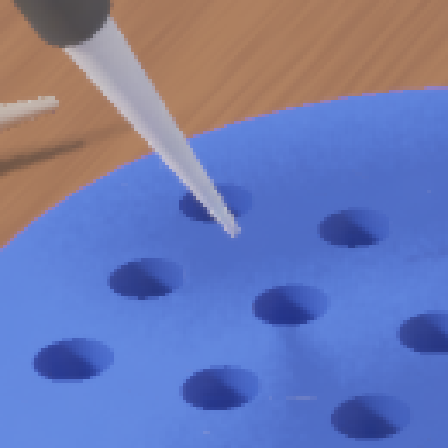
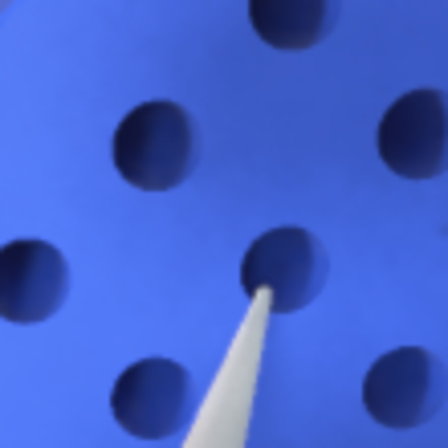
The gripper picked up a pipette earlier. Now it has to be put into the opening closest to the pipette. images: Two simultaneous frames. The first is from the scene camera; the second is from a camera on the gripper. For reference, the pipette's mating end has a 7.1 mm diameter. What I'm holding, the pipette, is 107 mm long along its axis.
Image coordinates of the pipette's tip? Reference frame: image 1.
(234, 231)
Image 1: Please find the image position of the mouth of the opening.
(290, 305)
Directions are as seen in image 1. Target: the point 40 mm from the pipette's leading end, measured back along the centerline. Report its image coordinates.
(102, 53)
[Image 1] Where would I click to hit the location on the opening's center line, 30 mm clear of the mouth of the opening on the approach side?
(268, 104)
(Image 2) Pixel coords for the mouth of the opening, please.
(284, 270)
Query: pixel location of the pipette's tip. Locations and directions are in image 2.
(264, 293)
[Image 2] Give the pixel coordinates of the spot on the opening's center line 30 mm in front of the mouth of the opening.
(391, 335)
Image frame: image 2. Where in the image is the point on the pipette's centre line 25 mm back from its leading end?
(221, 425)
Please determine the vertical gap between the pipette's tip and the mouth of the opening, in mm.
12.9 mm
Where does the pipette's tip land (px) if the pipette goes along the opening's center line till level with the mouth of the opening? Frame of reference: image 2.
(229, 269)
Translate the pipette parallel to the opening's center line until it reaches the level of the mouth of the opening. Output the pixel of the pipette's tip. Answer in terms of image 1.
(244, 315)
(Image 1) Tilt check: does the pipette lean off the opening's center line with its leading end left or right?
Right
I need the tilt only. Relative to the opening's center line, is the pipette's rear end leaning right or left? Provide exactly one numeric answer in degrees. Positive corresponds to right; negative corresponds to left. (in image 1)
-18.6
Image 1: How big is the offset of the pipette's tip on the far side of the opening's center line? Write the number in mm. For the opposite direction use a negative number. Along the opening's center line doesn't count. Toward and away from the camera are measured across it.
-1.4
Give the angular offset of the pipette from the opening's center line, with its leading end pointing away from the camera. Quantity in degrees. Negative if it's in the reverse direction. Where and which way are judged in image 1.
23.2
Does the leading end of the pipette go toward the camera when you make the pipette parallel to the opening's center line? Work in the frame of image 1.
Yes
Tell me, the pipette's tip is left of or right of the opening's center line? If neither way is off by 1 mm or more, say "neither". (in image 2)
Left
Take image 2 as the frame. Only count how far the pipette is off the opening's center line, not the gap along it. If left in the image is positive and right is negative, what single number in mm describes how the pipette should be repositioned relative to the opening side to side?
-6.2 mm
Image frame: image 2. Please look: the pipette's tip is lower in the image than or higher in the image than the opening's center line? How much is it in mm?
Higher, 0.1 mm
